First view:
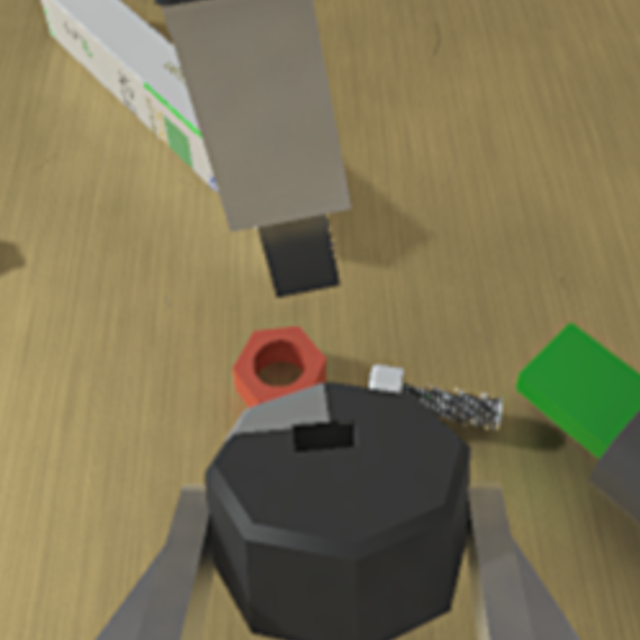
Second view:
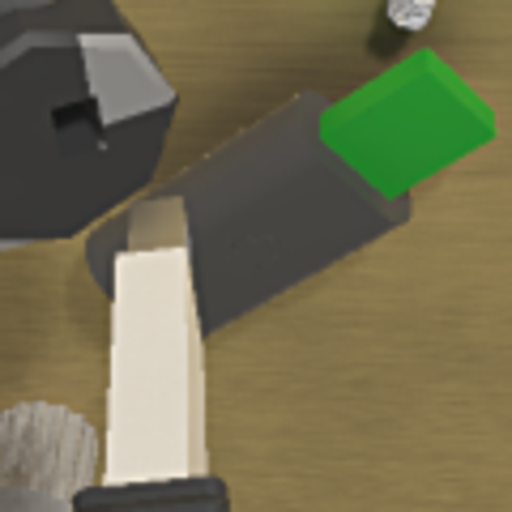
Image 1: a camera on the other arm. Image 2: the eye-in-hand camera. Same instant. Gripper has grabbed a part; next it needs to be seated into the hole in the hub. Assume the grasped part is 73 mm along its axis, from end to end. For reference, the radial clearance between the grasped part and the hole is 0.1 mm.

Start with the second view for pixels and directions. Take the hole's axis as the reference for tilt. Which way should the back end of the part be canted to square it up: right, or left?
It should be canted right.
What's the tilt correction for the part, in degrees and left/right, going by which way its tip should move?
17° left
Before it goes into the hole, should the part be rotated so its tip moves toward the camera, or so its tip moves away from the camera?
It should be rotated so its tip moves toward the camera.
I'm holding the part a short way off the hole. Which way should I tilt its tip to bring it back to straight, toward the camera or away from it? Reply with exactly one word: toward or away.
toward
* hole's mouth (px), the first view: [325, 435]
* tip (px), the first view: [306, 276]
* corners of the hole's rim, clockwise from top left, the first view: [291, 424], [354, 418], [359, 446], [294, 453]
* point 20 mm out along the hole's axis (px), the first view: [320, 305]
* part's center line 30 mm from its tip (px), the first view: [263, 95]
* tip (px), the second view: [161, 227]
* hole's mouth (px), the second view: [79, 128]
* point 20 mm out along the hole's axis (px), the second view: [131, 229]
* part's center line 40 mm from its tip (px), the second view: [159, 483]
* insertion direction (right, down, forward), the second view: [-0.35, -0.53, 0.77]
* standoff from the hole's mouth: 22.8 mm
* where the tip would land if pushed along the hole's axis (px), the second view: [99, 112]
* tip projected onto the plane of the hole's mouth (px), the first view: [312, 423]
